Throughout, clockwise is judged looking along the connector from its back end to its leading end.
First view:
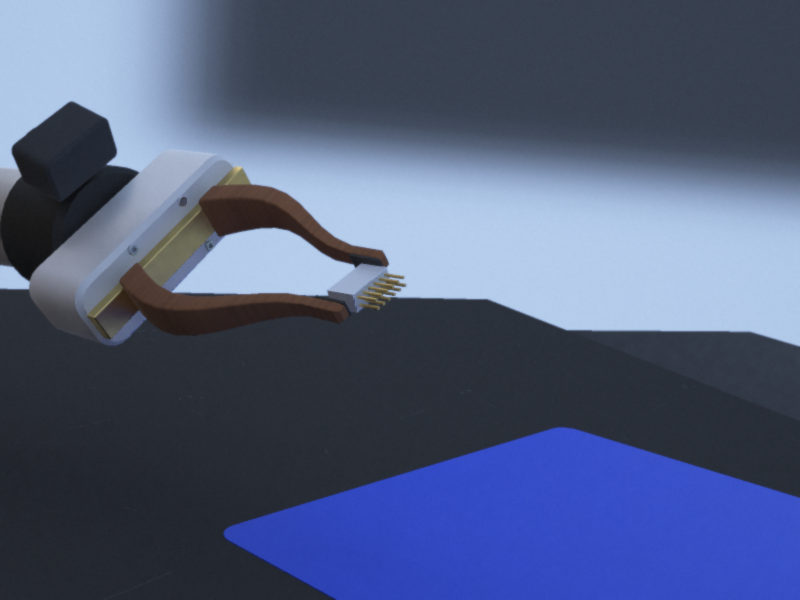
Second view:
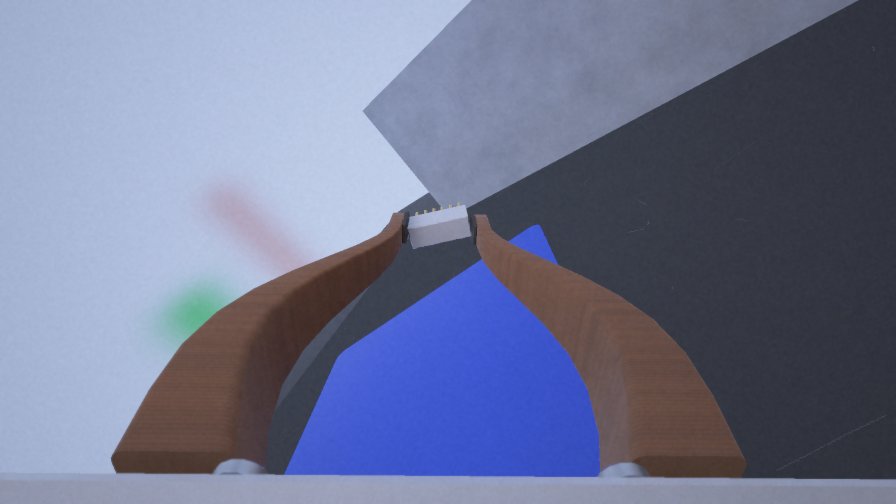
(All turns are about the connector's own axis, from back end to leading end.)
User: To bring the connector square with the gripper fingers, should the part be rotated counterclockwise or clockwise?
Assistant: Clockwise
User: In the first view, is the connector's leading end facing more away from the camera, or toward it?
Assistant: Toward
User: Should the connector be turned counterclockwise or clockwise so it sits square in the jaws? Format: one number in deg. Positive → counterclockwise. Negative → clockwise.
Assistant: -14
